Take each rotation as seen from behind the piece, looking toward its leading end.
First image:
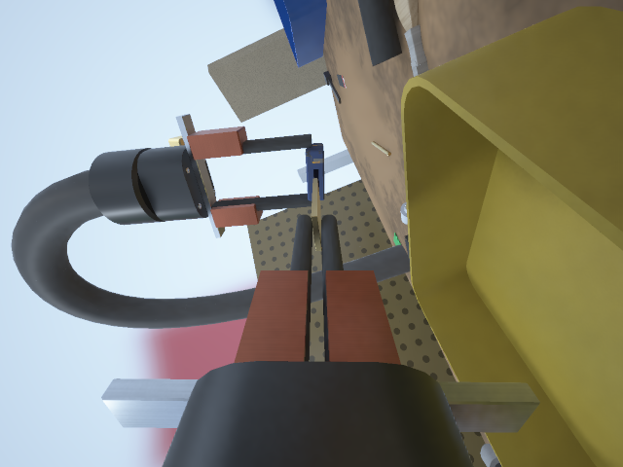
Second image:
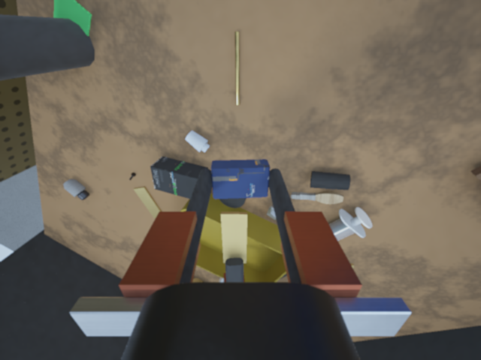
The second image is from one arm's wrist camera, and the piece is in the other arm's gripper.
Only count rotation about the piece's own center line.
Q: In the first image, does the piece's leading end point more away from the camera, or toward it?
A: away

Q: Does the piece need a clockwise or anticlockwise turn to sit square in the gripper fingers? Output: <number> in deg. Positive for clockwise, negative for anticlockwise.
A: 6
